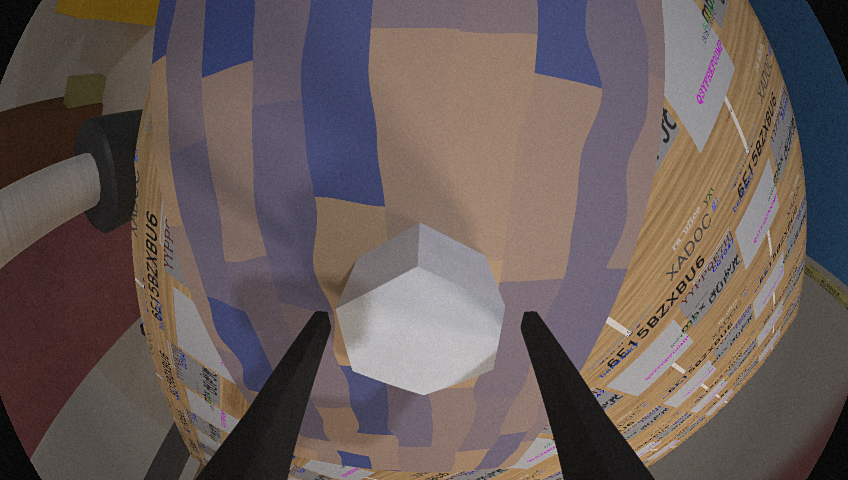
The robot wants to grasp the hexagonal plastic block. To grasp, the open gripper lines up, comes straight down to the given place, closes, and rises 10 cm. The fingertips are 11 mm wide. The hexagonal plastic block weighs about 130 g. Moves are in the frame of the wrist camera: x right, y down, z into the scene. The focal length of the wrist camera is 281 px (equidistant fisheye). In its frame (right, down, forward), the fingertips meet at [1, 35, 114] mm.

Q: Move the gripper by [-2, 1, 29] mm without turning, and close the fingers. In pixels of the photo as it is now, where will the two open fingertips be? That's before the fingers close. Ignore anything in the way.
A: [342, 307] and [500, 307]

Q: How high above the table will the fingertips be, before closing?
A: 8 mm

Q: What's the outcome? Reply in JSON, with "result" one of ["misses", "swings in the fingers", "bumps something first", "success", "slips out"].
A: {"result": "success"}
